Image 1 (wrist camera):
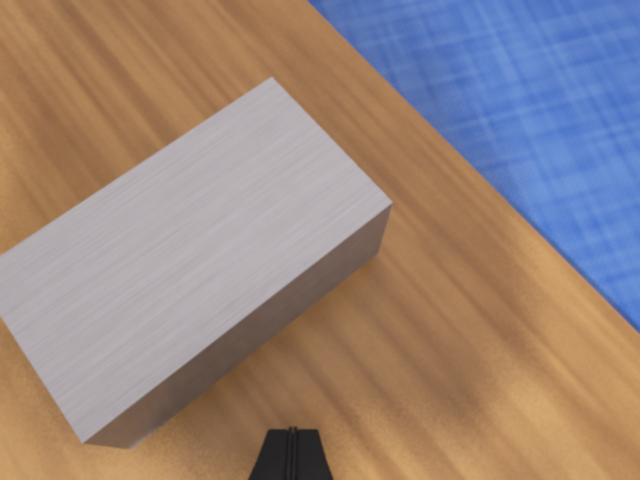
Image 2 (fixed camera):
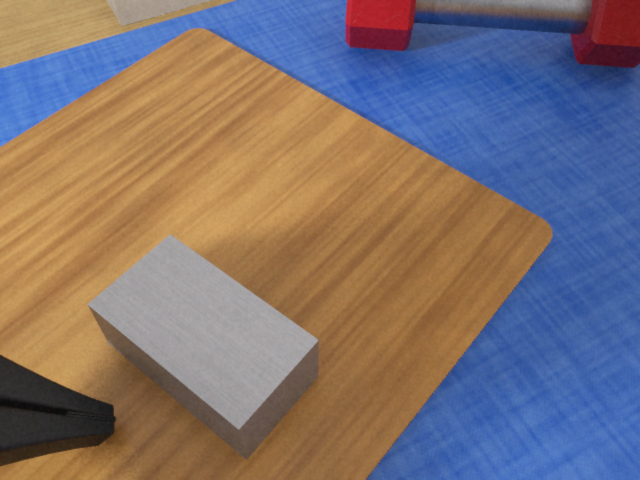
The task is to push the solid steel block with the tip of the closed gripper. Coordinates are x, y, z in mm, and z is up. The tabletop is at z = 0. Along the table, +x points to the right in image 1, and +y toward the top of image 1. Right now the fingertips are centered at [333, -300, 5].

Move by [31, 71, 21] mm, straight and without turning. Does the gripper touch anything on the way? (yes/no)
yes

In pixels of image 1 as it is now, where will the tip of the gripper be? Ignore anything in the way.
[423, 133]

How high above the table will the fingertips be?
27 mm

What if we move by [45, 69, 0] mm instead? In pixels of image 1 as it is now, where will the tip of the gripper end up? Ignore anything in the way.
[460, 183]

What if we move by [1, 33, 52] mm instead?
[290, 230]
